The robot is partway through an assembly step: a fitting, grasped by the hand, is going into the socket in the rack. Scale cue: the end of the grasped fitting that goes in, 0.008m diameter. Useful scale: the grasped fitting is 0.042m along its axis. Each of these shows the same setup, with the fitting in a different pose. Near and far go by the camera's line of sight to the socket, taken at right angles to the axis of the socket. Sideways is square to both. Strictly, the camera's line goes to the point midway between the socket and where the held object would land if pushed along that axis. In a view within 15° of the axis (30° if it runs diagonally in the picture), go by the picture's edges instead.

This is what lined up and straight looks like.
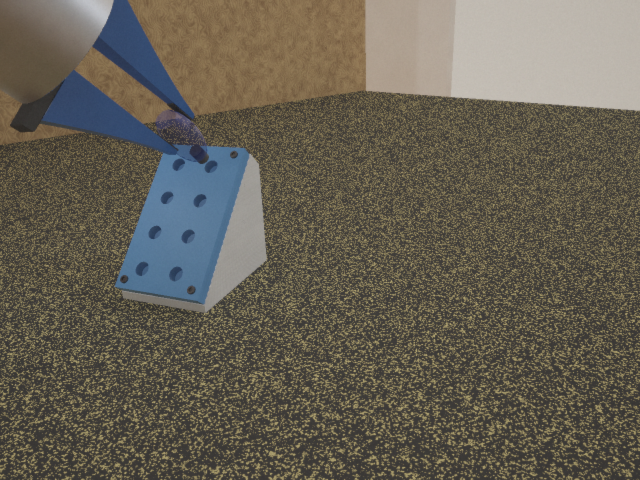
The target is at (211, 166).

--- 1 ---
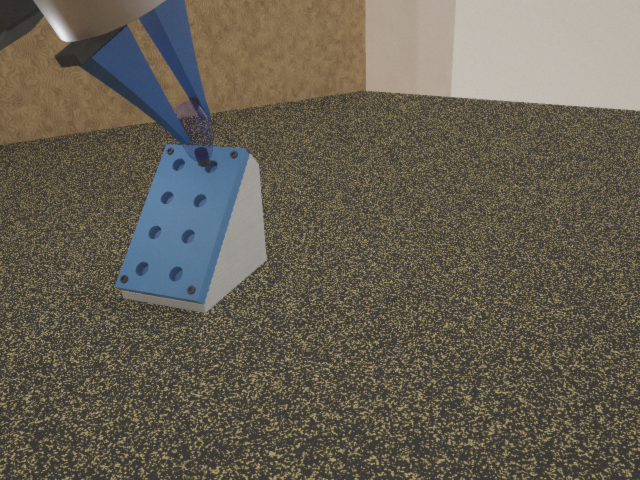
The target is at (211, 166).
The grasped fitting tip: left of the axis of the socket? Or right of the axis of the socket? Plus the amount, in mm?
1.4 mm left
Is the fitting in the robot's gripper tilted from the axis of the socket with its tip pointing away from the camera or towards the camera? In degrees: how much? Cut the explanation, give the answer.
3 degrees towards
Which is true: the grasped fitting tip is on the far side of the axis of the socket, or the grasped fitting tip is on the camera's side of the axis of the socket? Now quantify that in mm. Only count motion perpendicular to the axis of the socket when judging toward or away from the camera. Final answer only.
2.5 mm to the far side

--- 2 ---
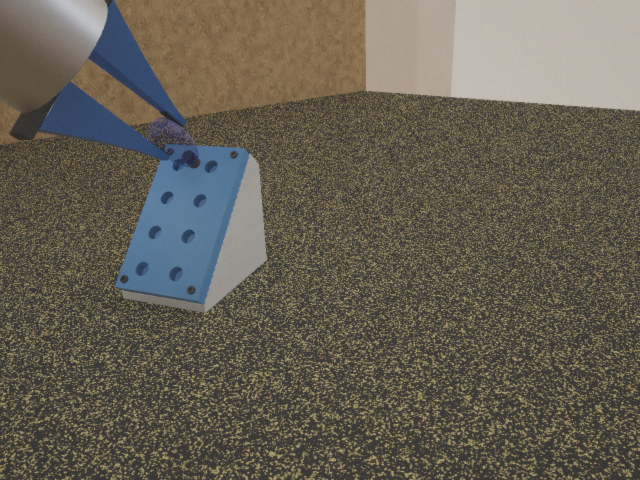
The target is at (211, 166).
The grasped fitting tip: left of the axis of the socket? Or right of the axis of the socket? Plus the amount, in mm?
5.8 mm left
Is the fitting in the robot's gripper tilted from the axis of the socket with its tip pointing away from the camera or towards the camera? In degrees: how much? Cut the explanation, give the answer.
0 degrees
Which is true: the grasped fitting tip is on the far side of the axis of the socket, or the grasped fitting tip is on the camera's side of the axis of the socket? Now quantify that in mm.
11.0 mm to the far side

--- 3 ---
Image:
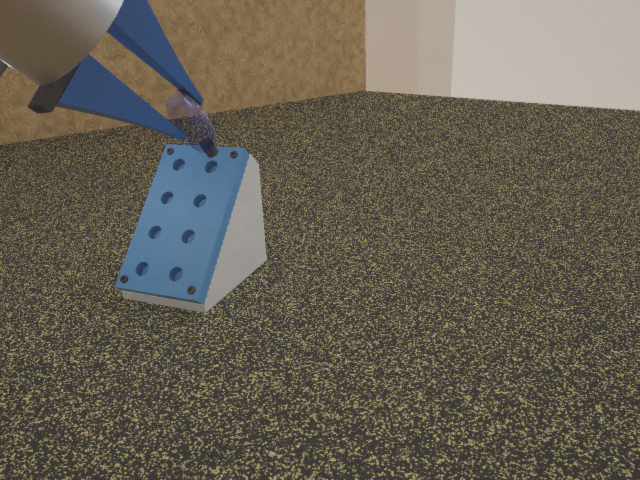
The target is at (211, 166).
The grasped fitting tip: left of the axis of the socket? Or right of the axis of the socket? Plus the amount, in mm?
6.6 mm right
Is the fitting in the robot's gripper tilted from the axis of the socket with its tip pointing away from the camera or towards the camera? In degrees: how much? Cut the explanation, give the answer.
17 degrees towards
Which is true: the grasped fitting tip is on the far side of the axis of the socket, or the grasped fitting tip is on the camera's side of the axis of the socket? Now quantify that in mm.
0.9 mm to the far side

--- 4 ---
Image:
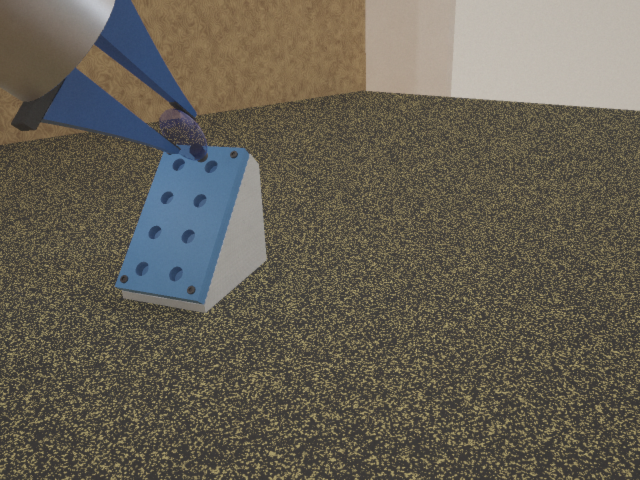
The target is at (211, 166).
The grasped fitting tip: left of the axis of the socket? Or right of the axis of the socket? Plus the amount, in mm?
0.2 mm right
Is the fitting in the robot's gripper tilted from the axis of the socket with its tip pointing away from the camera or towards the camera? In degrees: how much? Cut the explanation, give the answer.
5 degrees away
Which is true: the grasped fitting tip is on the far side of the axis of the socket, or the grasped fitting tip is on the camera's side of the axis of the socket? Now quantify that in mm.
0.5 mm to the camera's side

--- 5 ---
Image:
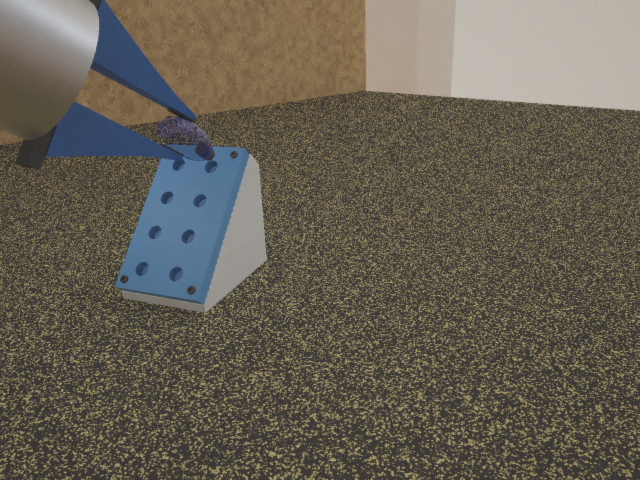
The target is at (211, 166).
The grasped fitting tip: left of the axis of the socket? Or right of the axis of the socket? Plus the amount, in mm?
4.5 mm right
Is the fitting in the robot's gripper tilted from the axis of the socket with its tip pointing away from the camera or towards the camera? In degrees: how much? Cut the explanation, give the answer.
5 degrees away

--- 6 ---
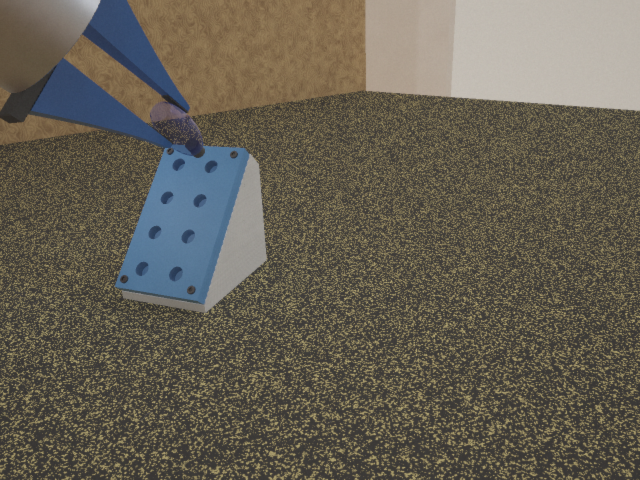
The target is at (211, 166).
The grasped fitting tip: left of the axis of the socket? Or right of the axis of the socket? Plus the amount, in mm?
0.8 mm right
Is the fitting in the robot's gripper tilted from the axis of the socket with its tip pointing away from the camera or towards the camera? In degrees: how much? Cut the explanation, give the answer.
0 degrees
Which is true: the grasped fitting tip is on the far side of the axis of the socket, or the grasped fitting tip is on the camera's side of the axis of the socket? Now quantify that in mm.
1.6 mm to the camera's side

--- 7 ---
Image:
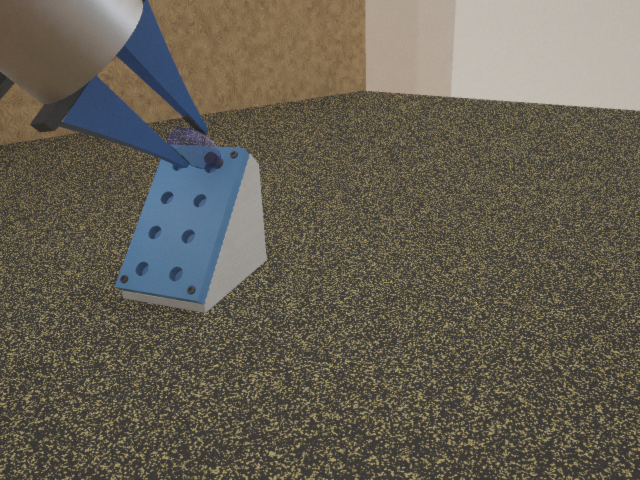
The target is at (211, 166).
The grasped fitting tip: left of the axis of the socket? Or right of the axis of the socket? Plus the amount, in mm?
4.8 mm right
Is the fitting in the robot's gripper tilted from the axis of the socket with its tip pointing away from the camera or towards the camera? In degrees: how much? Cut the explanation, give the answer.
5 degrees away
